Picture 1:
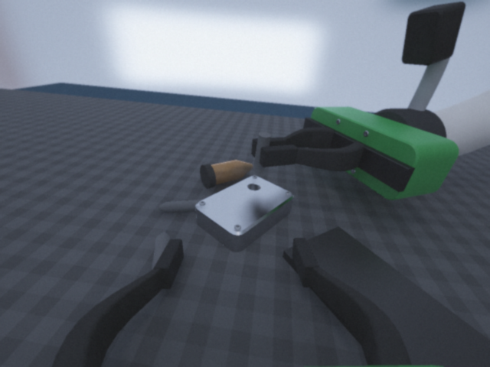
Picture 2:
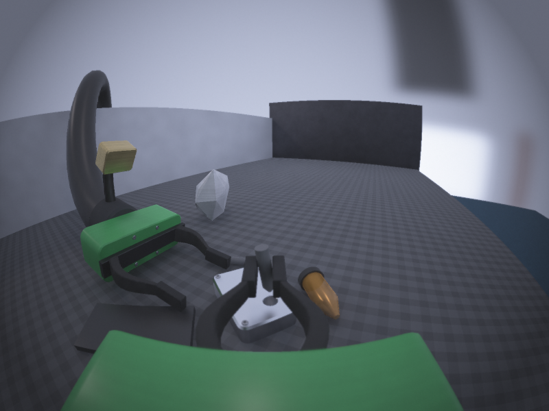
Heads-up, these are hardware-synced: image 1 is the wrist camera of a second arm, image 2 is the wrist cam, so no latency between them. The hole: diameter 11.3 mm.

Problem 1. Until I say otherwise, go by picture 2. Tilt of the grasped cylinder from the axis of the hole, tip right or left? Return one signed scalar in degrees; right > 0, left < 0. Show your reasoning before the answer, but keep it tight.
Tip at (269, 291)
30 mm back along its center line: (263, 257)
If it were straight, that would be at (269, 256)
The difference has a component of 6.0 px left
At about 1.52 px/mm, that's 6.0 / 1.52 = 3.9 mm
Its top leans asin(3.9 / 30) = 7° that way, so its tip points right
=> 7
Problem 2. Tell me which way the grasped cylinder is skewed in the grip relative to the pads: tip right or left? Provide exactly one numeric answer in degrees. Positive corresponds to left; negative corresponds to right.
-8
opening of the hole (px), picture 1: (254, 186)
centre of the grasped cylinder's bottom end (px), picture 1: (257, 174)
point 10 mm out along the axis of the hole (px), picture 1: (255, 176)
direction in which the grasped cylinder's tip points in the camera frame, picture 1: [-0.11, 0.78, 0.61]
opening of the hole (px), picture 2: (270, 300)
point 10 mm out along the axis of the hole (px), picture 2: (270, 290)
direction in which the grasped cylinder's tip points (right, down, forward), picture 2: [0.14, 0.94, 0.30]
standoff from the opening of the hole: 11.7 mm
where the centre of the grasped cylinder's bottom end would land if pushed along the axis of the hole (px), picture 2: (270, 302)
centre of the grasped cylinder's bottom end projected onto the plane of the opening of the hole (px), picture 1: (256, 186)
